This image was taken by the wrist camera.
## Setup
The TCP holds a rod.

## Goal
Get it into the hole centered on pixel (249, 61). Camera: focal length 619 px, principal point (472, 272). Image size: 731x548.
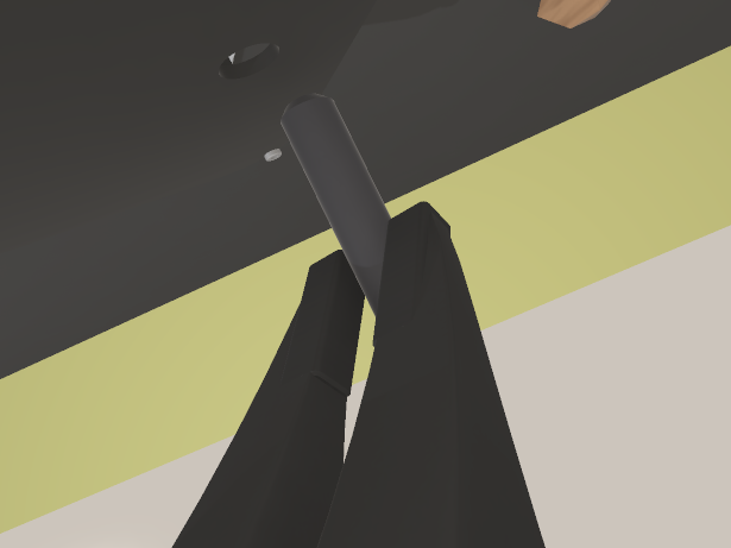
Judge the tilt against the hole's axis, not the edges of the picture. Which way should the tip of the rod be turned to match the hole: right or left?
Left
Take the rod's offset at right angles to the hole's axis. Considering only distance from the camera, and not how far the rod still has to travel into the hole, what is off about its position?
It is too far from the camera
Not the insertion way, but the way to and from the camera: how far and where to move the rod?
8.2 mm closer to the camera
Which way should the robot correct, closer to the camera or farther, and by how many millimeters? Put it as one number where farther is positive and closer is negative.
-8.2 mm
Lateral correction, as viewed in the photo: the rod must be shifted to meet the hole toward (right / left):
Left
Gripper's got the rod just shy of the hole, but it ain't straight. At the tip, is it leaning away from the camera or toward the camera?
Away
